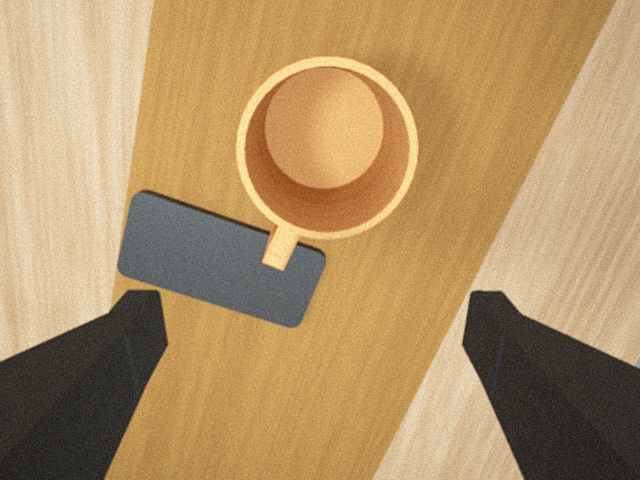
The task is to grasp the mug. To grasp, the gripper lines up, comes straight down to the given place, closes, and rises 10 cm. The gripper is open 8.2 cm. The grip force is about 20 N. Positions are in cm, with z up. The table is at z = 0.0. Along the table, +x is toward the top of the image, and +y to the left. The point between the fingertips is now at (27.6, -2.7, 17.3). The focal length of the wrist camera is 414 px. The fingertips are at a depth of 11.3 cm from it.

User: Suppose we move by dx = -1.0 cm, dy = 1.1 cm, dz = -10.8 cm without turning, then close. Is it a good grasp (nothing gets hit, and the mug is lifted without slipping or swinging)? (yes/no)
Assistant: no

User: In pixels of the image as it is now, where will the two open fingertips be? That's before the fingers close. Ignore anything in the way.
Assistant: (217, 219) and (373, 220)

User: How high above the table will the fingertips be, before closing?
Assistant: 6.5 cm

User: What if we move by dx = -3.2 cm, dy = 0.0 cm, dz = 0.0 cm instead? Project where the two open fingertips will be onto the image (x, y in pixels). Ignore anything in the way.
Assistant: (180, 407) and (450, 407)

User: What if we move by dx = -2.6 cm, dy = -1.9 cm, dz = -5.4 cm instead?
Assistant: (262, 299) and (458, 299)
